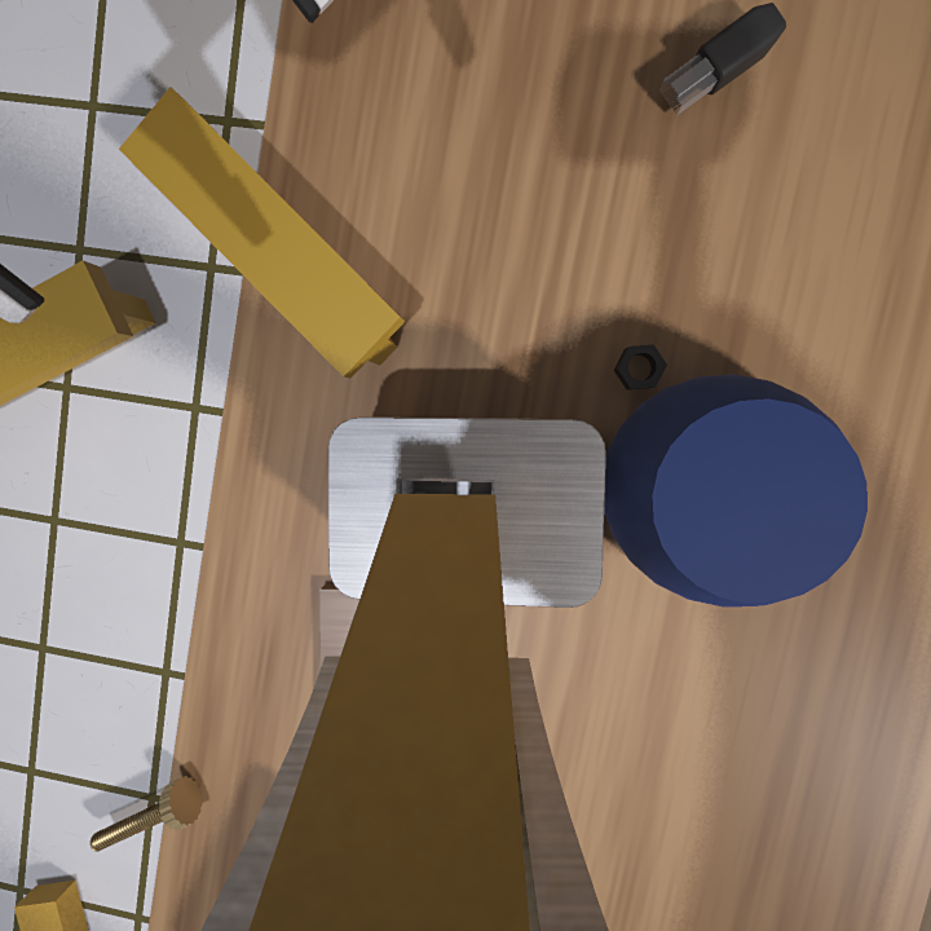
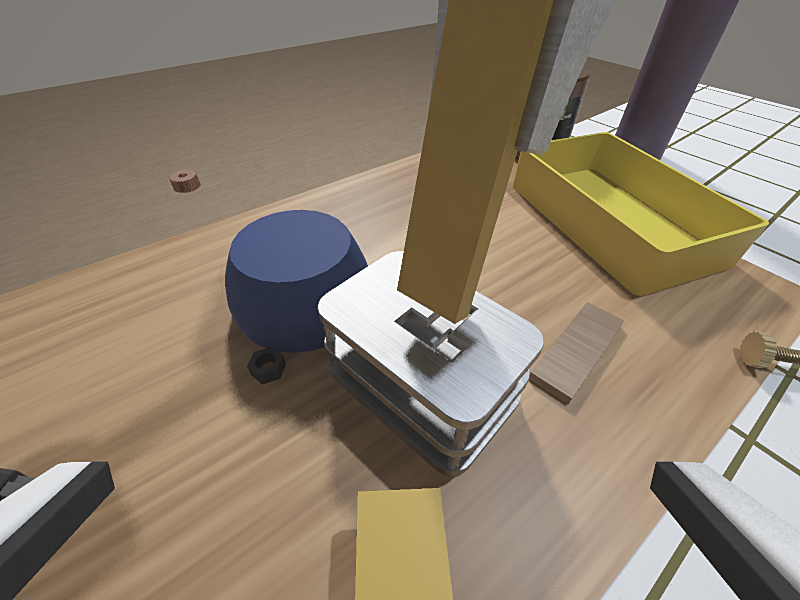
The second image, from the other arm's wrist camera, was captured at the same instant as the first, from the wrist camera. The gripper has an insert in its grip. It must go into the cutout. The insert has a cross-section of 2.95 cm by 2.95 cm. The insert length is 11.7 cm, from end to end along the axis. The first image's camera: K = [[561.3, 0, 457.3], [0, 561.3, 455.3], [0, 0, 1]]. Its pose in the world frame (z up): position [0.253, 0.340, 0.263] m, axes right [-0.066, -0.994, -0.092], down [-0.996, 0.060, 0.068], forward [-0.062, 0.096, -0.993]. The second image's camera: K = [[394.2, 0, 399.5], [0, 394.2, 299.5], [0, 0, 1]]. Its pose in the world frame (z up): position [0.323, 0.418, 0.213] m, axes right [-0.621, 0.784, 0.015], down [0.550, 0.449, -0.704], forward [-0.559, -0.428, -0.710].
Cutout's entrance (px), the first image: (444, 527)
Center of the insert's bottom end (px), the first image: (445, 539)
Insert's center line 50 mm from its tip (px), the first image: (434, 649)
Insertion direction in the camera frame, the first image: [0.09, -0.07, 0.99]
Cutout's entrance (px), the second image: (445, 320)
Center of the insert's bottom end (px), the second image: (445, 295)
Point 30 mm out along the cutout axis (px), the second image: (452, 268)
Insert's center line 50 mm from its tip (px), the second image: (476, 174)
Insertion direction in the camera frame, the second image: [-0.02, 0.70, 0.71]
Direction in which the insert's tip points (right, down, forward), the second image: [-0.16, 0.85, 0.51]
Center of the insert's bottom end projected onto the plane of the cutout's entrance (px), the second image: (442, 317)
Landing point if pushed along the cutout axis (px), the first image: (450, 530)
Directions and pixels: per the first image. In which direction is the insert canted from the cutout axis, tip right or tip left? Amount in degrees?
Left, 3°
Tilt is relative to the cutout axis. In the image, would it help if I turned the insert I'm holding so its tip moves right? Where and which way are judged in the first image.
Yes
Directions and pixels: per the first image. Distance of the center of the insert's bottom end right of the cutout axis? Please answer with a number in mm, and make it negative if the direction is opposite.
2
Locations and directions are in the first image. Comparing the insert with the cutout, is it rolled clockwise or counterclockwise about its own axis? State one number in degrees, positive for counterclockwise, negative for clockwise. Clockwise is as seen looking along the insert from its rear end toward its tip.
0
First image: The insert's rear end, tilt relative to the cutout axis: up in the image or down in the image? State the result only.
Down
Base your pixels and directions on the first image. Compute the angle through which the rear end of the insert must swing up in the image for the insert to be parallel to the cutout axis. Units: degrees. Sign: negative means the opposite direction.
16
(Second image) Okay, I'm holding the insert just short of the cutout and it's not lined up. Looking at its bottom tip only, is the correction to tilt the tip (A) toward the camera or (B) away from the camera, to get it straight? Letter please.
B
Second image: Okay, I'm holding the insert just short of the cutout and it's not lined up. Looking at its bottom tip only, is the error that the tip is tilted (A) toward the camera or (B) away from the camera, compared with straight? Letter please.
A
